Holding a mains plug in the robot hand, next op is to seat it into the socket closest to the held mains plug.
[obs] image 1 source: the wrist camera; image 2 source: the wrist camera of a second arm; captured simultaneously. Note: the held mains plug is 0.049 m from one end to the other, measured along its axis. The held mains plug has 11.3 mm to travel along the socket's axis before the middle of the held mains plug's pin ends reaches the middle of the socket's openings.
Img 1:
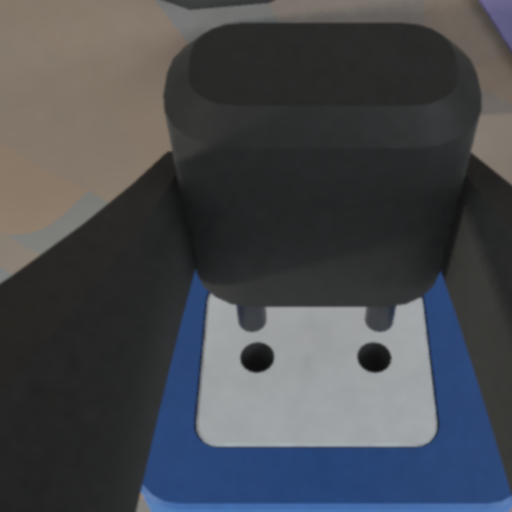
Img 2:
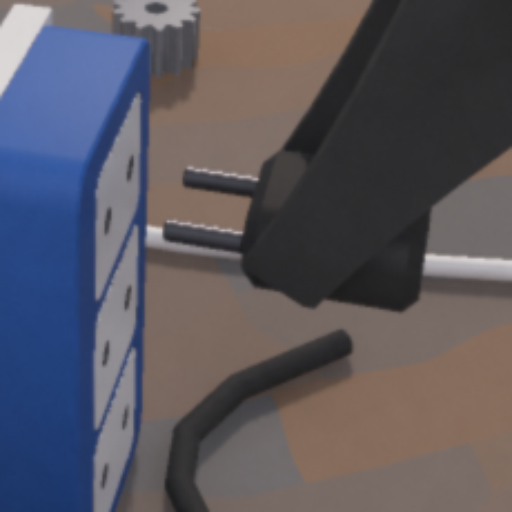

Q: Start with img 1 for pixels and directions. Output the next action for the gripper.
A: It's lined up and straight, so guide it straight in.
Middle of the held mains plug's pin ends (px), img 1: [315, 321]
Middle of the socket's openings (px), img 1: [315, 357]
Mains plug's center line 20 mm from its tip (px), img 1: [317, 241]
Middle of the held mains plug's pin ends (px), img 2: [174, 202]
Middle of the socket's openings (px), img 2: [119, 194]
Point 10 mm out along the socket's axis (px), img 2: [168, 201]
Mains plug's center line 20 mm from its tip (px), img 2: [274, 218]
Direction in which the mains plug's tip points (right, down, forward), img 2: [-0.96, -0.12, 0.26]
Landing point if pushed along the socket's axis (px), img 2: [119, 193]
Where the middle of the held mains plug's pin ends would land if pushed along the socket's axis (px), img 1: [314, 357]
